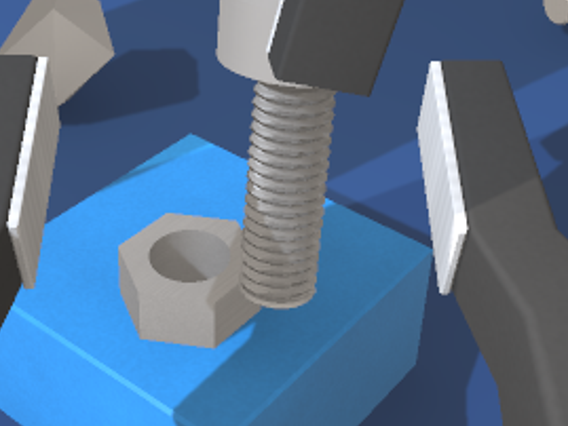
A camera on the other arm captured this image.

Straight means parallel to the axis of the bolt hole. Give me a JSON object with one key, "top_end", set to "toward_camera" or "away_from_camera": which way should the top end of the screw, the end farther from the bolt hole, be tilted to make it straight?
{"top_end": "toward_camera"}
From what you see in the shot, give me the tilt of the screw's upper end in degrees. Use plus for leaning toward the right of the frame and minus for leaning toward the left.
2.6°
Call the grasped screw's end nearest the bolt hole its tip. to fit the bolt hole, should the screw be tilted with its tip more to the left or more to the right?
right
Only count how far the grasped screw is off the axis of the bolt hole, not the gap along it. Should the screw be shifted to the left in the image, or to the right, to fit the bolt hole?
It should be shifted to the left.
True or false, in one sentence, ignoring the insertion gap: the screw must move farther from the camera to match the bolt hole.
True, it must move farther from the camera.
